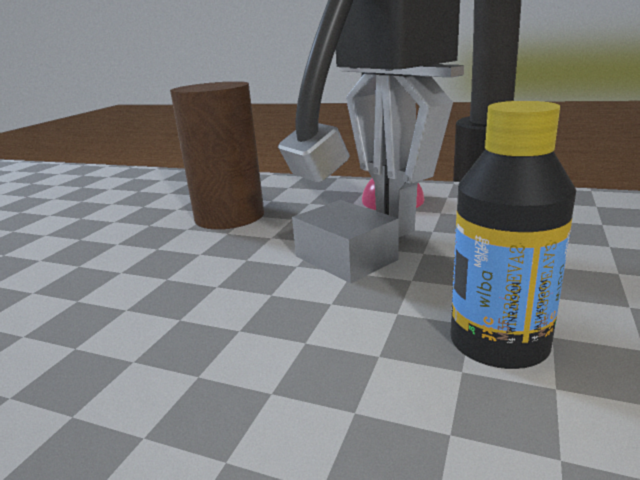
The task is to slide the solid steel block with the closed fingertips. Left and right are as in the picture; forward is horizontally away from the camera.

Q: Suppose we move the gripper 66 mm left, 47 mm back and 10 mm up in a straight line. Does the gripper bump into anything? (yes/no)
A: yes
